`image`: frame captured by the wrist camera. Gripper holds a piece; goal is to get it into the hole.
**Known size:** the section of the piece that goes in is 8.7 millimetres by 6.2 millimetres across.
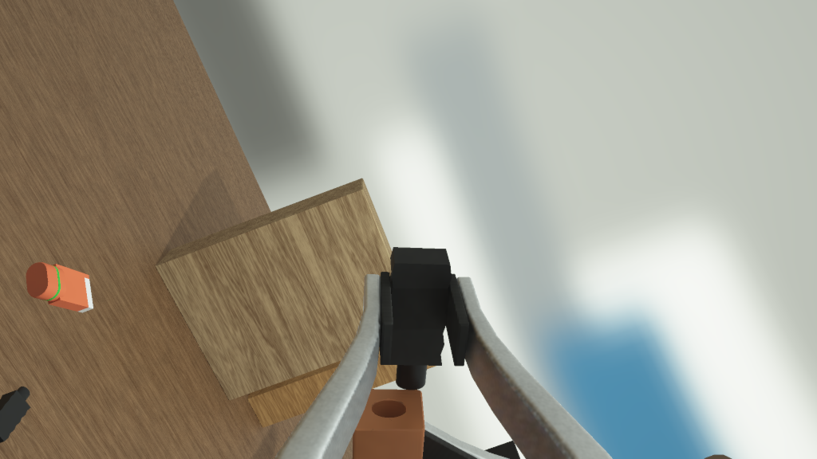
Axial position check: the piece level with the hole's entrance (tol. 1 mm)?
Yes
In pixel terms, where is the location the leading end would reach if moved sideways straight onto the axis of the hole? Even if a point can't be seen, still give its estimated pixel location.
(389, 407)
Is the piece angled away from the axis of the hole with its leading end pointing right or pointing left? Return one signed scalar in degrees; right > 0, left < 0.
-1
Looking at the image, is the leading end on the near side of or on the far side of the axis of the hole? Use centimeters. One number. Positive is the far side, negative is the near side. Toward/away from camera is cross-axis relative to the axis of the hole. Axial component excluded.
1.07
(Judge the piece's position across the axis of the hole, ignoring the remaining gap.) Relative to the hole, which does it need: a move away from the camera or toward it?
toward
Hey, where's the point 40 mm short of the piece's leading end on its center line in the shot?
(420, 260)
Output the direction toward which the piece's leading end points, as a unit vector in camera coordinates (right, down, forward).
[-0.07, 0.91, 0.41]
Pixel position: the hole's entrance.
(388, 408)
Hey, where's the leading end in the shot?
(410, 383)
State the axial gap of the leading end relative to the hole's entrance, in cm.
0.02 cm
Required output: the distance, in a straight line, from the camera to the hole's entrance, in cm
16.8 cm
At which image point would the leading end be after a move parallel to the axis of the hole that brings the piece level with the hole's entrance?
(410, 383)
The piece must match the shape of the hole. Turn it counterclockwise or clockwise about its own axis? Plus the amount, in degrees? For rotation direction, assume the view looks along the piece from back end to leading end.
Clockwise, 1 degree
